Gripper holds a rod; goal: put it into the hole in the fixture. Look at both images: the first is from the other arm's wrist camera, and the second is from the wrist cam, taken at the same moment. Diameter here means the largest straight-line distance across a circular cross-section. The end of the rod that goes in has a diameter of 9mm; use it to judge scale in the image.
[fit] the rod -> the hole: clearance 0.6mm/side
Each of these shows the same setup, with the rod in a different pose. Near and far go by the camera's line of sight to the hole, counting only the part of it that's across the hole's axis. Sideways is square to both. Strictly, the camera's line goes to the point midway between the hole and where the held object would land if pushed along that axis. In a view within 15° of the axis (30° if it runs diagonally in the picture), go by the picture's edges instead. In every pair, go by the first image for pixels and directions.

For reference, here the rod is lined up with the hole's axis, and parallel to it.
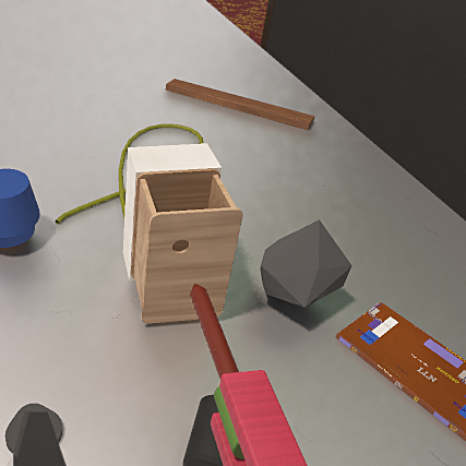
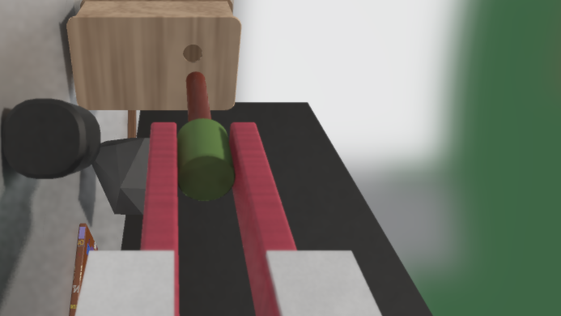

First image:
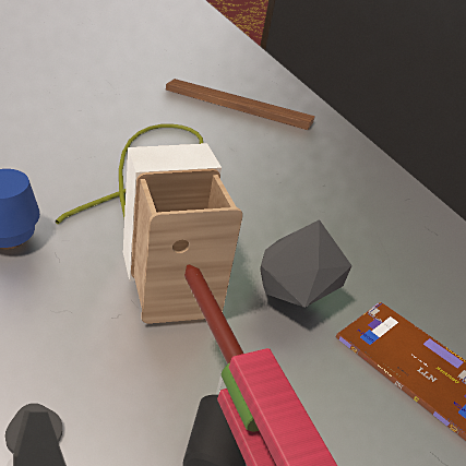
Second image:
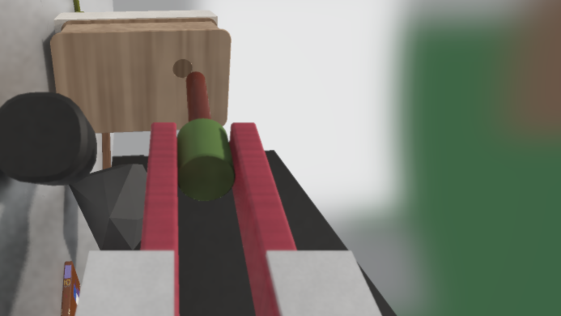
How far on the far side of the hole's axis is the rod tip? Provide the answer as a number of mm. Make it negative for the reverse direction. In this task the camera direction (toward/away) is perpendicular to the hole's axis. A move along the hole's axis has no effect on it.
-3.9

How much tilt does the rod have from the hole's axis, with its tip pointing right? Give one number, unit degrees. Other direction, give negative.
-5

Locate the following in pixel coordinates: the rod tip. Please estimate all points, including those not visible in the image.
(188, 265)
